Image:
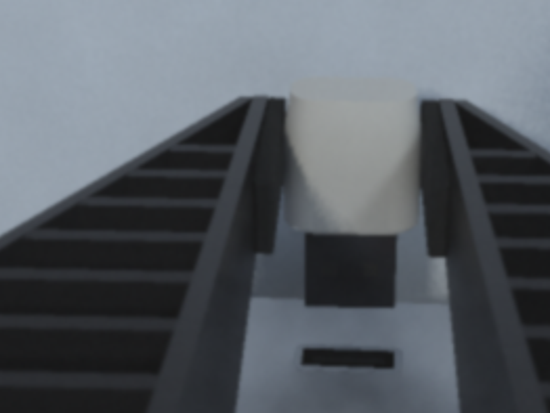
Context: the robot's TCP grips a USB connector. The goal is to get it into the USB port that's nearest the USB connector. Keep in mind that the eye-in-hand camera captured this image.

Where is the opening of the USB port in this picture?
(348, 358)
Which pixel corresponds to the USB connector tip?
(349, 300)
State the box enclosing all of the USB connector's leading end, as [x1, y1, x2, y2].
[303, 292, 395, 309]
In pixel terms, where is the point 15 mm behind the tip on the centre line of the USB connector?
(351, 197)
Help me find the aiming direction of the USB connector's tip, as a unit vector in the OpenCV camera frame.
[-0.01, 0.92, 0.38]
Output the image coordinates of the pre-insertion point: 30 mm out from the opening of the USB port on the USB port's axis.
(351, 147)
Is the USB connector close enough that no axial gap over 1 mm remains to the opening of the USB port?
No
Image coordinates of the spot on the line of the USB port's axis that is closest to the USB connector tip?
(348, 312)
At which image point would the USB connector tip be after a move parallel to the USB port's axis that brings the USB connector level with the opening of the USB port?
(348, 346)
